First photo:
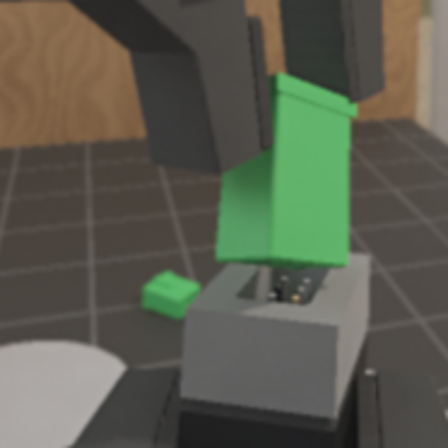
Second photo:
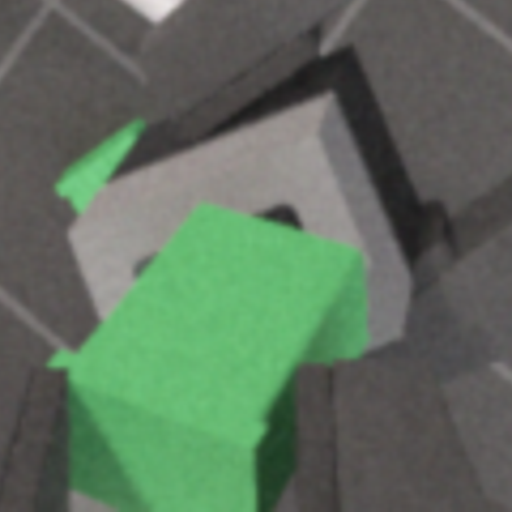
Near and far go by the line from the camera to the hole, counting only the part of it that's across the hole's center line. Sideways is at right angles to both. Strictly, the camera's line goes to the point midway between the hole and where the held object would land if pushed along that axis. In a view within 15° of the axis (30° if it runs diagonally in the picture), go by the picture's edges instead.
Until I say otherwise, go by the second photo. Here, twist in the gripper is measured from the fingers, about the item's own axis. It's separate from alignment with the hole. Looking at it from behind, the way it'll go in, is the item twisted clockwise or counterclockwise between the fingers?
counterclockwise
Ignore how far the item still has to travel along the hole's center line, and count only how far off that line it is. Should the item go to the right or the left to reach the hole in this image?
The left
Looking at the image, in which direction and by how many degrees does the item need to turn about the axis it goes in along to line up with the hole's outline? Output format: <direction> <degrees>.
counterclockwise 25
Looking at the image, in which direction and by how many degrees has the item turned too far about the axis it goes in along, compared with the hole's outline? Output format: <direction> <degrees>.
clockwise 25
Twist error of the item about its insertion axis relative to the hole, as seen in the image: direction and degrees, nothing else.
clockwise 25°
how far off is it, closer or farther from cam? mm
closer, 5 mm
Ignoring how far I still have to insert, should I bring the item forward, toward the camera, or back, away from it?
I should bring it back.
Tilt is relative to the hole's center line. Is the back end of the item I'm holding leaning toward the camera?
No.
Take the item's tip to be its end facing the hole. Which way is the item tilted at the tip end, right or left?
Right
